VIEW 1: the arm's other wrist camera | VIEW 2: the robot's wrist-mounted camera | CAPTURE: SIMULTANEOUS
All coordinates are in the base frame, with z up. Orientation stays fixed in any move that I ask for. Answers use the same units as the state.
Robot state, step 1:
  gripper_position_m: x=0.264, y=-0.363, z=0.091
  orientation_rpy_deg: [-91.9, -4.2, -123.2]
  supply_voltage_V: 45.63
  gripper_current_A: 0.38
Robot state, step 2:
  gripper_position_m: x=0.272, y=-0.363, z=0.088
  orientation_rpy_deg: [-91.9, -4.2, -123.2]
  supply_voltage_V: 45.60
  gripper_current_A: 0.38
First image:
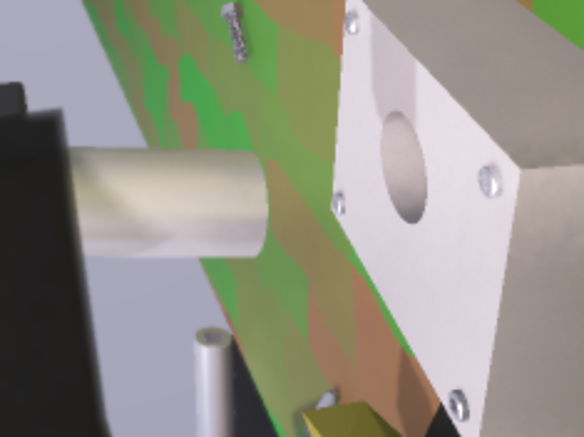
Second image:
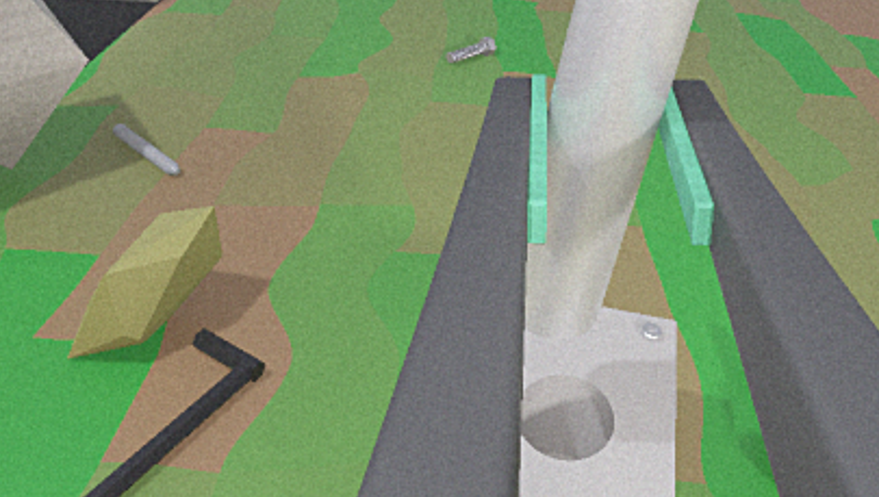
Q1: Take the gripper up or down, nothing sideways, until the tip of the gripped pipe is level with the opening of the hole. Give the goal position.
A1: x=0.272, y=-0.363, z=0.062

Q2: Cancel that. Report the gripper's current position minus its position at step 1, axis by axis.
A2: x=0.008, y=0.000, z=-0.003

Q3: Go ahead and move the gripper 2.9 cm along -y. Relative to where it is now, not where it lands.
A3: x=0.000, y=-0.029, z=0.000
